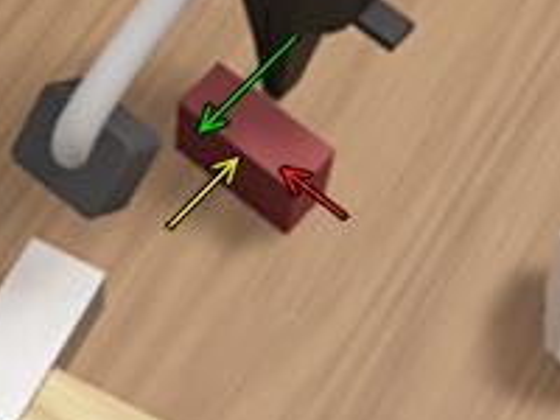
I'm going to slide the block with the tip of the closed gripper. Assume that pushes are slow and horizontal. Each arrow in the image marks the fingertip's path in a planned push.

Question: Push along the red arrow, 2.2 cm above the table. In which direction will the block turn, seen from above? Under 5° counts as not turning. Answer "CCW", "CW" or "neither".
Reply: neither
